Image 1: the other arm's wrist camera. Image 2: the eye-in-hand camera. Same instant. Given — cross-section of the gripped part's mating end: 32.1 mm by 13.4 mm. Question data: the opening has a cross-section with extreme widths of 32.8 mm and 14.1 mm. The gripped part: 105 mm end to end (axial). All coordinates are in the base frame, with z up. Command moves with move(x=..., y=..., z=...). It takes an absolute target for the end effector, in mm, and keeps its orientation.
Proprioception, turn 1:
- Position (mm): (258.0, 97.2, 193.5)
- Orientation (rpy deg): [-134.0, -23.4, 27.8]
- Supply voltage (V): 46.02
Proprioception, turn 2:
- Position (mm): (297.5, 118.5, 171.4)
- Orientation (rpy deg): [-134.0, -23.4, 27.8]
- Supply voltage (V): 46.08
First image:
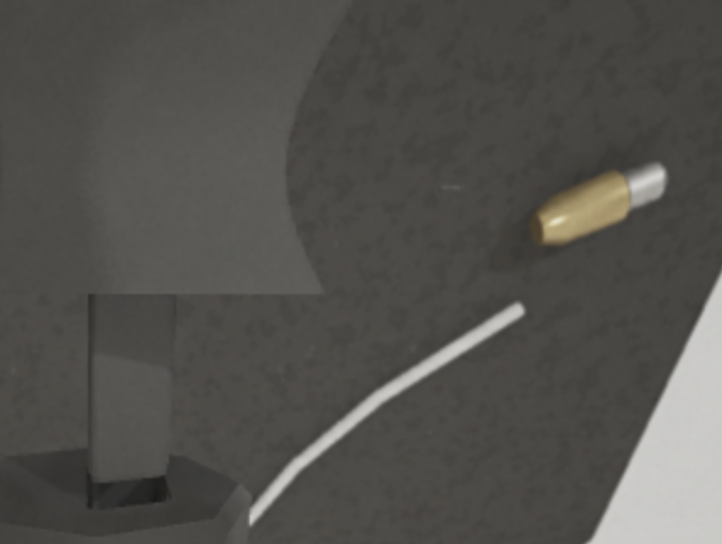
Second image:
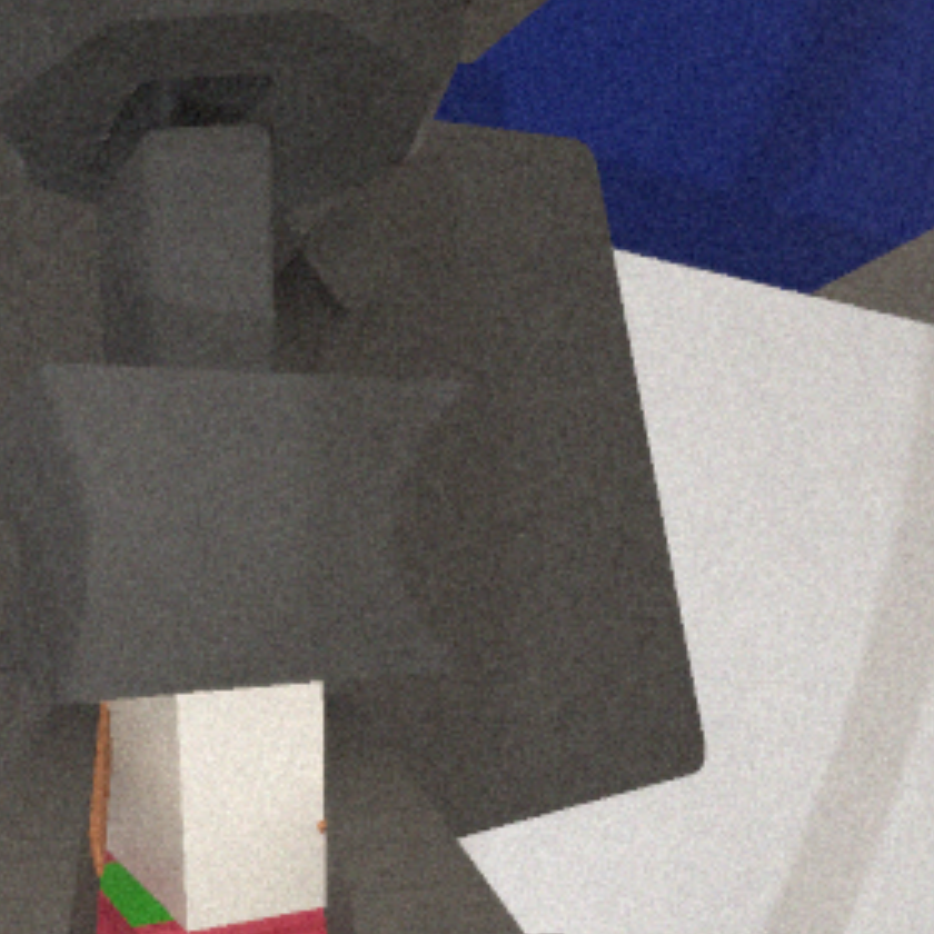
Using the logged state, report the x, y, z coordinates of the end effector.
(297.5, 118.5, 171.4)
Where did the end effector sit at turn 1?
(258.0, 97.2, 193.5)
